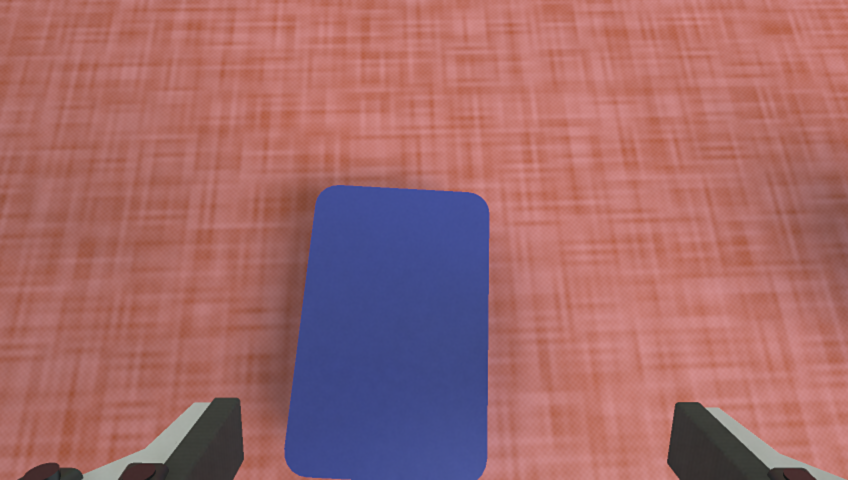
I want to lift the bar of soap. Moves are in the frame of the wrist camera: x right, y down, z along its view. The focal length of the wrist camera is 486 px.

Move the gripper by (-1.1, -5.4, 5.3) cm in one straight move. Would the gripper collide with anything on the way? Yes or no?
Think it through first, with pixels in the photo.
Path of the gripper's tip: (458, 430) to (413, 198)
Height above the table: 6.0 cm to 2.7 cm
Nothing is in the way.
Answer: No
